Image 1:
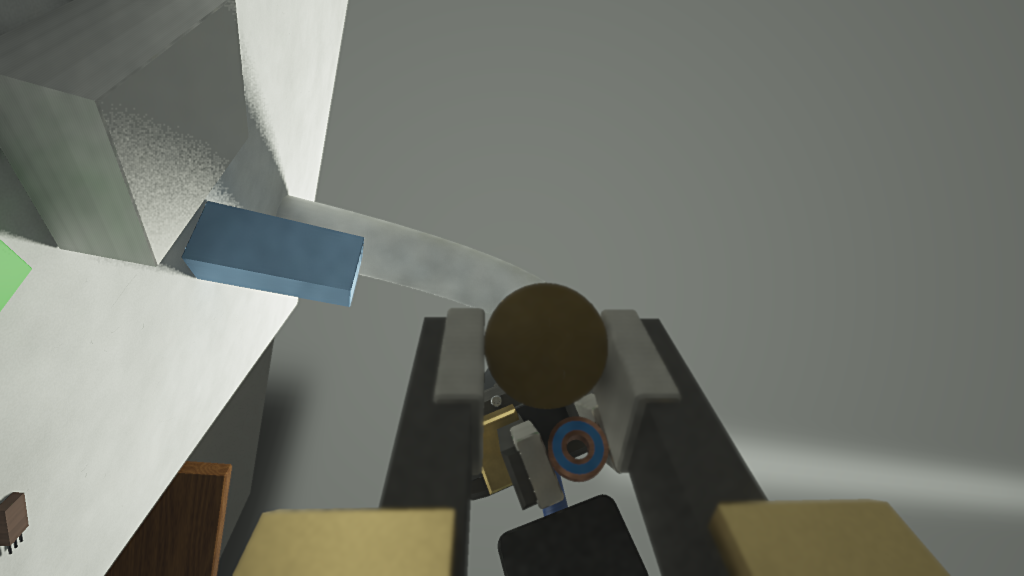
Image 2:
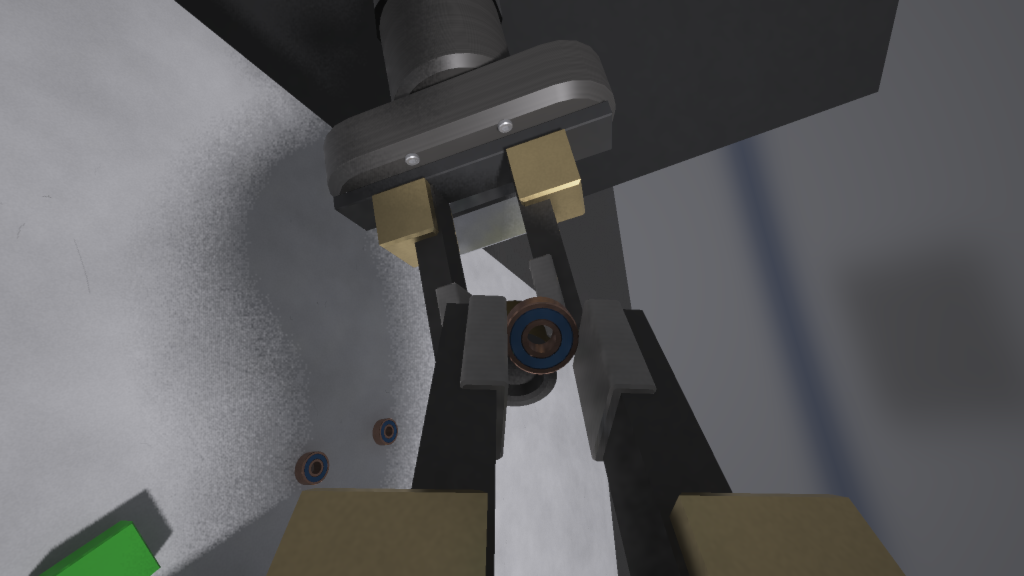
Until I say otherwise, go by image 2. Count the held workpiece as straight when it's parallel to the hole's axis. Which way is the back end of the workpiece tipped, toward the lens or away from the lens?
Toward the lens
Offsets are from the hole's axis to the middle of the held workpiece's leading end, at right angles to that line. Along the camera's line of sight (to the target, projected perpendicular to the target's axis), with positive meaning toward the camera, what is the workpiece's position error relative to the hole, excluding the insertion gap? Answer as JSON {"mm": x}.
{"mm": 28.7}
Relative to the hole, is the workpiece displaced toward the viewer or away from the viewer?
Toward the viewer
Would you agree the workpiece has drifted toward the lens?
Yes
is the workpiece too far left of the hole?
no
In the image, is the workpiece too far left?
No
